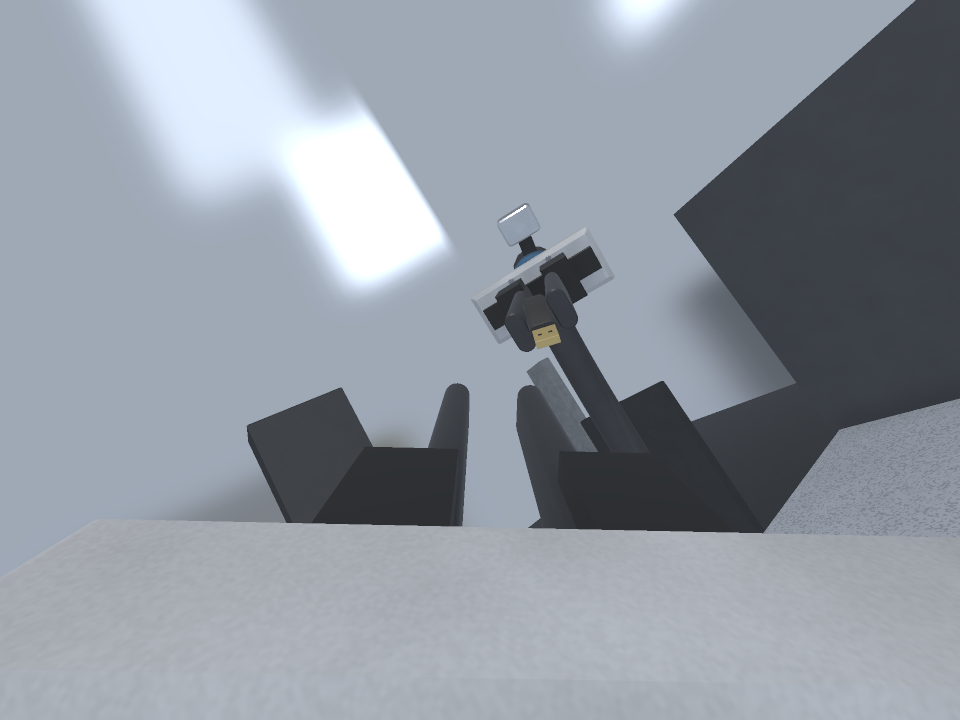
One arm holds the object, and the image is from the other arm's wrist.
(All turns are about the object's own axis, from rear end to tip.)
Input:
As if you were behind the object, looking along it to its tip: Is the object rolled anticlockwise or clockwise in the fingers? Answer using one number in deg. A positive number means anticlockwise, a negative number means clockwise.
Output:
14.1
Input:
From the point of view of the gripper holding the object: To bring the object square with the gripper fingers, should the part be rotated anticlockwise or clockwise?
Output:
Clockwise
